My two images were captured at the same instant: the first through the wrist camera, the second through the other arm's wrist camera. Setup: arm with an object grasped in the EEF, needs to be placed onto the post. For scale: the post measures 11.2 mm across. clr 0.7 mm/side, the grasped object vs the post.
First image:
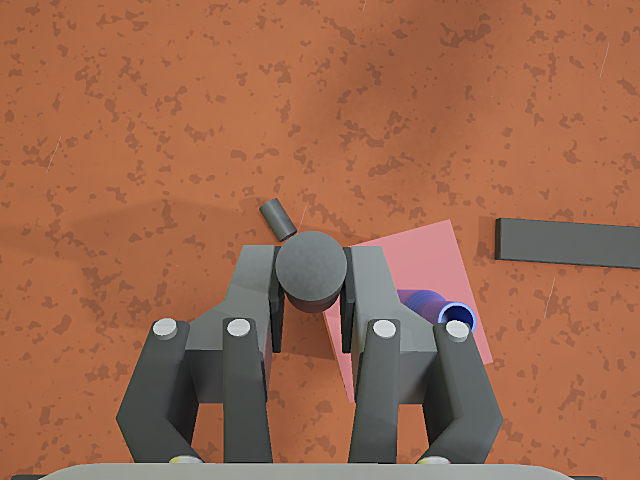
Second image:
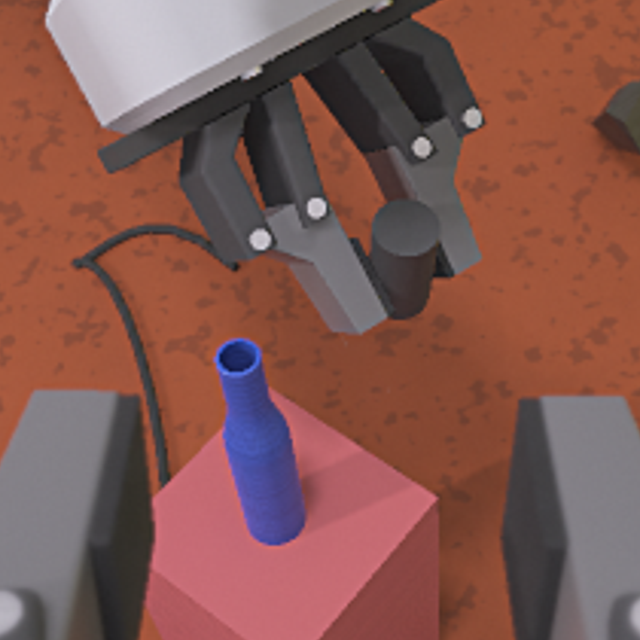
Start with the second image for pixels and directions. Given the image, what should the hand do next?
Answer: Tilt the object's rear end 5 degrees to the left and 7 degrees further from the camera, pivoting on its leading end. Shift the object 40.8 mm to the left and 10.8 mm nearer to the camera. Then push it straight on.
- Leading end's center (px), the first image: (312, 285)
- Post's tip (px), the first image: (457, 321)
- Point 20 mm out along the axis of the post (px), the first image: (483, 327)
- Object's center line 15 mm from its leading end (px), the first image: (312, 275)
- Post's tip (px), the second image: (238, 356)
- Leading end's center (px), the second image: (397, 293)
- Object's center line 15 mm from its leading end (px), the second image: (402, 259)
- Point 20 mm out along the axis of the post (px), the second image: (226, 306)
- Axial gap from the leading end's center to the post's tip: 2.3 mm
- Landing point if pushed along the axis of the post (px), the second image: (397, 298)
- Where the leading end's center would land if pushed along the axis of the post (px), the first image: (312, 285)
